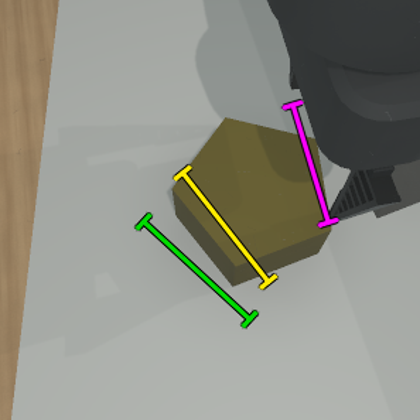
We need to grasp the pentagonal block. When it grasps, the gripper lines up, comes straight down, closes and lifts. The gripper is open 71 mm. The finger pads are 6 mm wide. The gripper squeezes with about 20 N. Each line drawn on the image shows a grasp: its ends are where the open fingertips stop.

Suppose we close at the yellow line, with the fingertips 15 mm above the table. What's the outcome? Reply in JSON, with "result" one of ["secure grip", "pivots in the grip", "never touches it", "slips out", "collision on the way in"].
{"result": "secure grip"}
